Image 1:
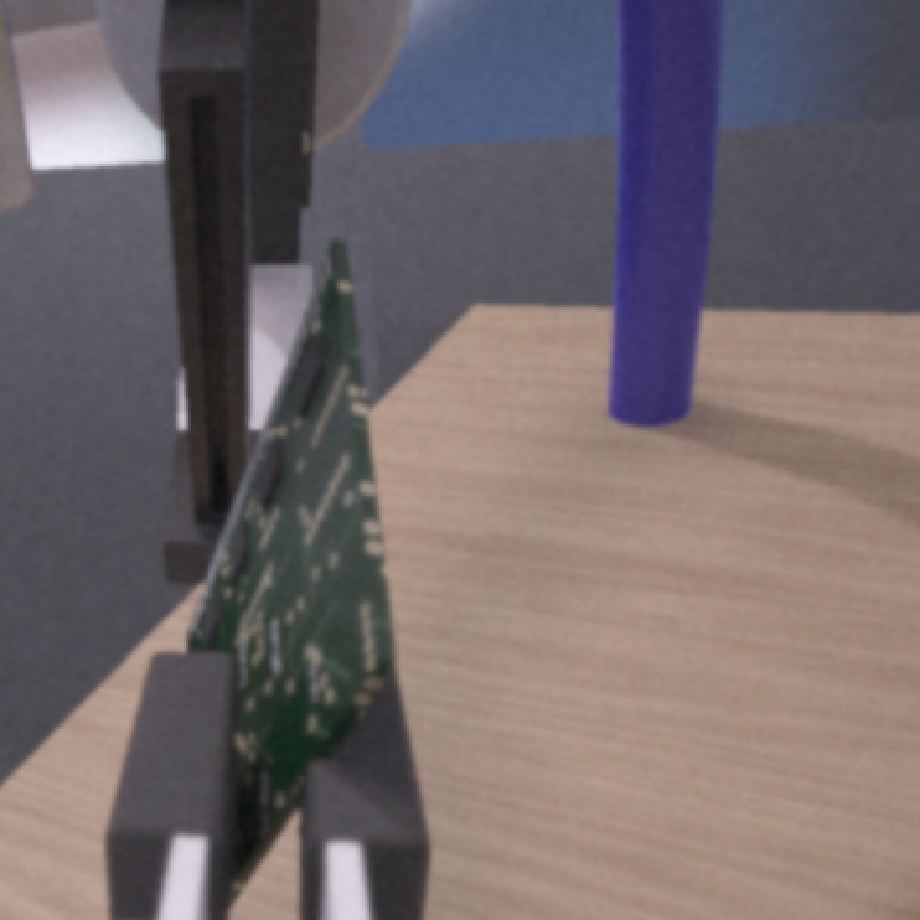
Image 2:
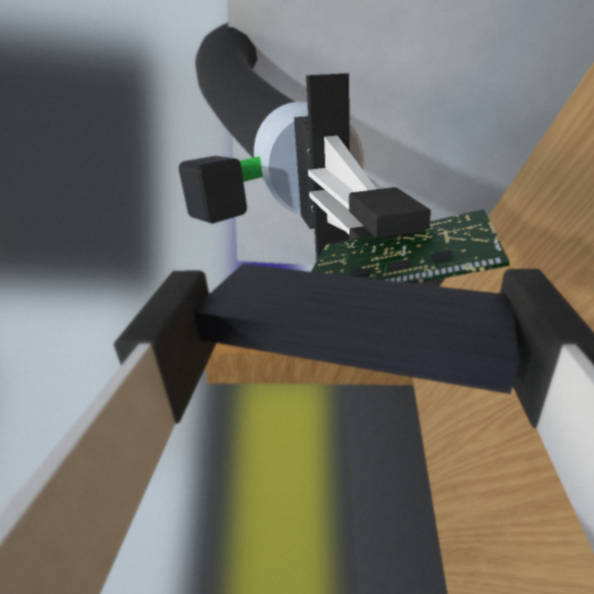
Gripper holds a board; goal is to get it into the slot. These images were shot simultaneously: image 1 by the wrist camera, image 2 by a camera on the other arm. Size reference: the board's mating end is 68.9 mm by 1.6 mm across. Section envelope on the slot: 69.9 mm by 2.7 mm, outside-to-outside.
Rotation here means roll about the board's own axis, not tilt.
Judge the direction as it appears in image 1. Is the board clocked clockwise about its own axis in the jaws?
Yes
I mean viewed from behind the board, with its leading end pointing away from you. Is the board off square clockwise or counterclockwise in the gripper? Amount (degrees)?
Clockwise, 16°
